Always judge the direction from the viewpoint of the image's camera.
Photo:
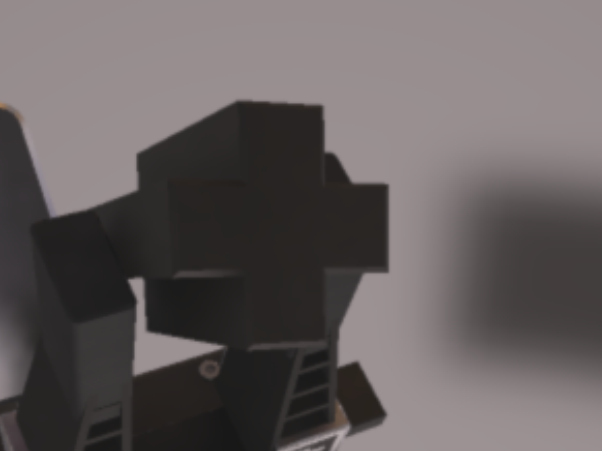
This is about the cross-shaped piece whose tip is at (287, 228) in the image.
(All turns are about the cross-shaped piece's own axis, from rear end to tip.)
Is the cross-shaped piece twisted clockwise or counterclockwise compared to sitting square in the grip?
Clockwise
